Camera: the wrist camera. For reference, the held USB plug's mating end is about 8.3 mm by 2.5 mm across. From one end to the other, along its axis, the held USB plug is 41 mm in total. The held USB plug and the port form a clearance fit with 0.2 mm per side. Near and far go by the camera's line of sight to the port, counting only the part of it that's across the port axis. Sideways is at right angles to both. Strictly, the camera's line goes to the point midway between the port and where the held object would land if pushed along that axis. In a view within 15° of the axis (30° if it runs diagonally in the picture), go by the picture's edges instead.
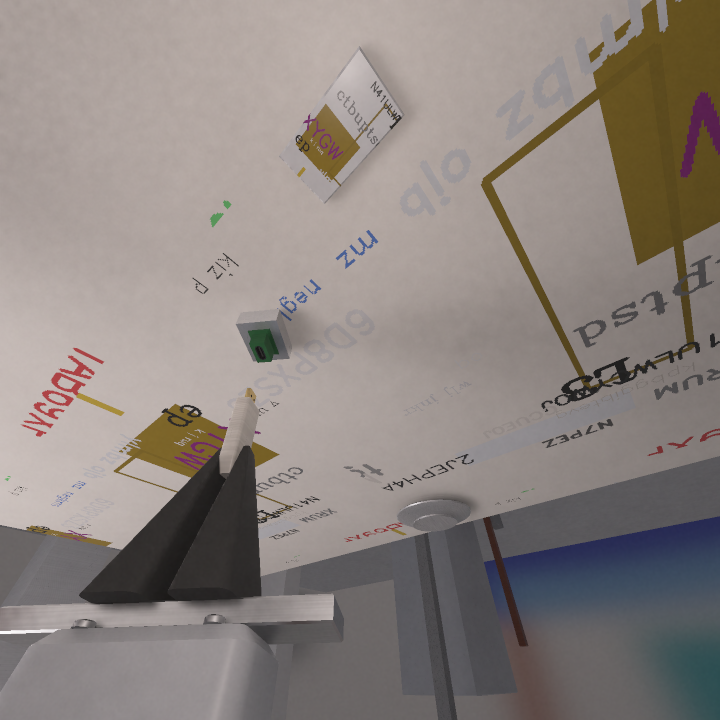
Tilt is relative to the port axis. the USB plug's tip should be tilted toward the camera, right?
no
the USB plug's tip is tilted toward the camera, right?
yes
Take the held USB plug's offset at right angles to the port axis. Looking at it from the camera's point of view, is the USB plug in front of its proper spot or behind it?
behind
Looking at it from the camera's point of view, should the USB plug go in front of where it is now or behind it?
front
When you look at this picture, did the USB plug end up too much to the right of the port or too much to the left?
right
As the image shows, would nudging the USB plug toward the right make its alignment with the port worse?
Yes
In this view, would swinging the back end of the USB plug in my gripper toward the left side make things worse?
No
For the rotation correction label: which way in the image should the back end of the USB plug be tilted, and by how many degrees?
Left, 2°
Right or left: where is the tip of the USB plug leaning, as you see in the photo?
left
